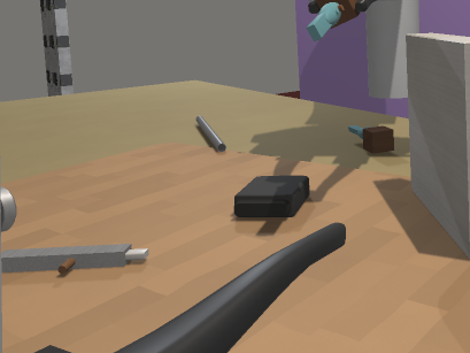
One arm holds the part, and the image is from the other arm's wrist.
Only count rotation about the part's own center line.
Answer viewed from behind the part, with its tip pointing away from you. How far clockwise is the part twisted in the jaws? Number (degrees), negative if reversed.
22.6
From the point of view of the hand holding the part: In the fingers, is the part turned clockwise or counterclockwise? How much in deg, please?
clockwise, 22.6 deg
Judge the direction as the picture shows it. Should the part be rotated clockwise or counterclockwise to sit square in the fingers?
clockwise
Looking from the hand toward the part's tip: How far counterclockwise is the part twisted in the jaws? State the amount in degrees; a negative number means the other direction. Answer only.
-22.6
